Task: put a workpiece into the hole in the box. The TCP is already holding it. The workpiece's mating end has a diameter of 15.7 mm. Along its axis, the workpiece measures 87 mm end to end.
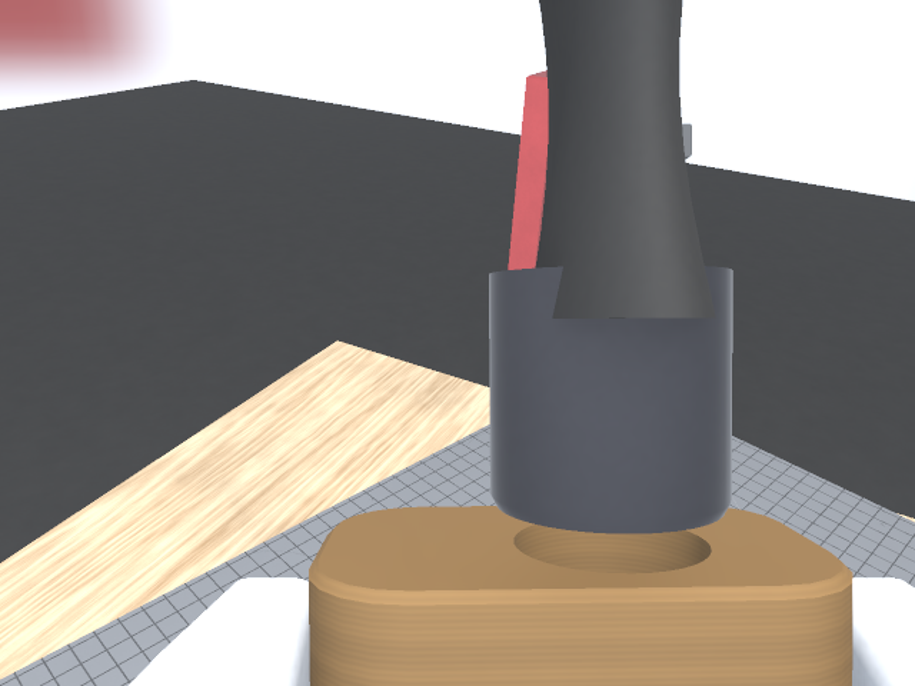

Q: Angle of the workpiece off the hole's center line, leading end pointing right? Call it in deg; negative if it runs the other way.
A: 0.0
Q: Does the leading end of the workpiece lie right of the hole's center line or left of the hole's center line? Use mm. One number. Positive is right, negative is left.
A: -0.2
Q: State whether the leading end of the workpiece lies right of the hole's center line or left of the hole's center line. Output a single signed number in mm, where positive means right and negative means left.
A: -0.2
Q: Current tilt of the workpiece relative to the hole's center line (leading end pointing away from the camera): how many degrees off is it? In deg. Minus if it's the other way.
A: 0.0
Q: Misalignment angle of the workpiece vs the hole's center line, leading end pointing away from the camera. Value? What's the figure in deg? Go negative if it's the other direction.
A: 0.0
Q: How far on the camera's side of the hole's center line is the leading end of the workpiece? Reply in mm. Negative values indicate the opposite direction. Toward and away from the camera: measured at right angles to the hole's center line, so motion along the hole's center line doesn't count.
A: 13.2
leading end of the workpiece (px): (607, 503)
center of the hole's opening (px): (610, 542)
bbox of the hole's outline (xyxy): [513, 517, 711, 573]
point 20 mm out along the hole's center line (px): (609, 302)
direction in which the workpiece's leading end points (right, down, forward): [0.01, 1.00, 0.03]
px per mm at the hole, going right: 12.2
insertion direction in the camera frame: [0.01, 1.00, 0.03]
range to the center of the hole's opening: 6.8 cm
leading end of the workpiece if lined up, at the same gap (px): (610, 466)
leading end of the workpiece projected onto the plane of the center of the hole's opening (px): (607, 597)
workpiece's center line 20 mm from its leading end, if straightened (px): (607, 203)
